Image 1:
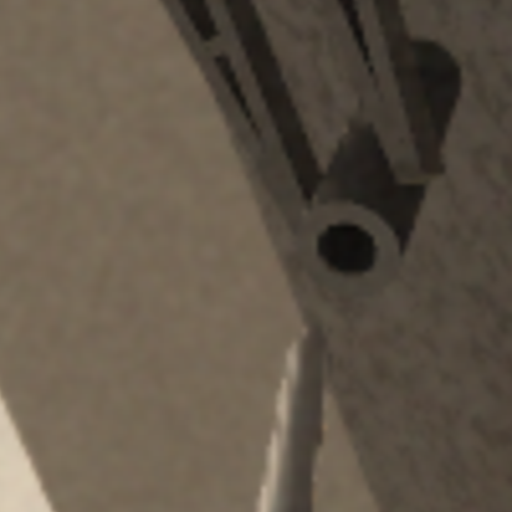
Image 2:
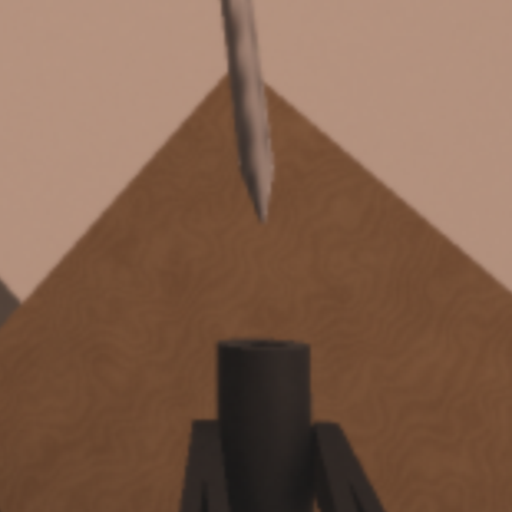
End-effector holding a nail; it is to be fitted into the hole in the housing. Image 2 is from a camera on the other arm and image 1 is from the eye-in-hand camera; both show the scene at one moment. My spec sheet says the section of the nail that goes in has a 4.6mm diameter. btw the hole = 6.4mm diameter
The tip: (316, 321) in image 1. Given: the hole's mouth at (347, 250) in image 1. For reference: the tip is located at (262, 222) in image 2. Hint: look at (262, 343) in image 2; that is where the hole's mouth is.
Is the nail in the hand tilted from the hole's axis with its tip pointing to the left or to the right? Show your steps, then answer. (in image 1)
Tip at (316, 321)
20 mm back along its center line: (296, 438)
If it were straight, that would be at (271, 431)
The difference has a component of 26.5 px to the right
At about 11.01 px/mm, that's 26.5 / 11.01 = 2.4 mm
Its rear end leans asin(2.4 / 20) = 7° that way, so its tip points to the left
So: left
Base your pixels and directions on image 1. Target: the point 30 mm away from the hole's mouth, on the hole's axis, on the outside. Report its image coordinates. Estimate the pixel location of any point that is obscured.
(286, 399)
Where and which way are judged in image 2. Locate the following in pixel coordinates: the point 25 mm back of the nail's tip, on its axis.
(241, 40)
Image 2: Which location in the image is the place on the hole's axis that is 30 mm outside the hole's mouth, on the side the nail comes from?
(258, 109)
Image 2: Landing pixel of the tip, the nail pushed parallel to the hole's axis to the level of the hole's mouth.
(265, 343)
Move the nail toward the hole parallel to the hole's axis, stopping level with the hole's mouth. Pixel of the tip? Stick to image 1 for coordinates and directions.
(345, 252)
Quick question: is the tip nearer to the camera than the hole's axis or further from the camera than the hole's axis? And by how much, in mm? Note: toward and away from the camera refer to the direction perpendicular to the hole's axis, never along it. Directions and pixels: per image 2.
further, 0.1 mm
